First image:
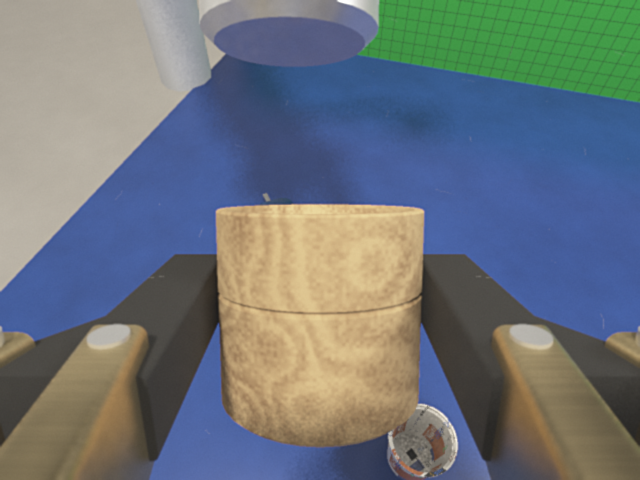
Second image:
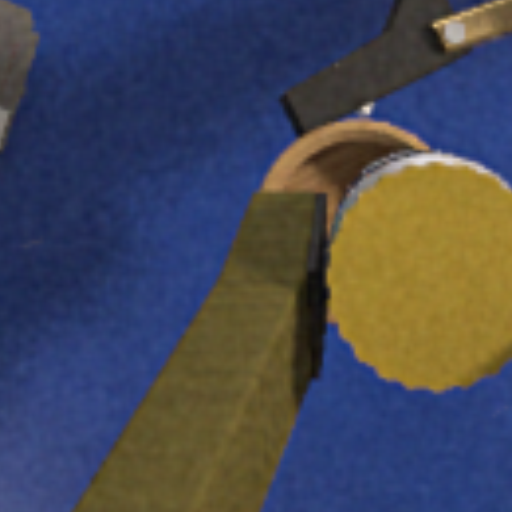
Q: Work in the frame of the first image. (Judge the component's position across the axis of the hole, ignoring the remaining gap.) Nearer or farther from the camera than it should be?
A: nearer
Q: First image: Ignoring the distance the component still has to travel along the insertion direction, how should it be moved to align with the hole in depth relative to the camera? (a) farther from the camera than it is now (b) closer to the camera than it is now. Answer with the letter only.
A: a
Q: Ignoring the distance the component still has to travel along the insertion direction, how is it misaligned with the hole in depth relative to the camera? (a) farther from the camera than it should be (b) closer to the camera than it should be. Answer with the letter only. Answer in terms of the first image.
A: b
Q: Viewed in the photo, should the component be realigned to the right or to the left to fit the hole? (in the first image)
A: Right
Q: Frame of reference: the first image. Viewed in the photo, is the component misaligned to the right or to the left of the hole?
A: Left
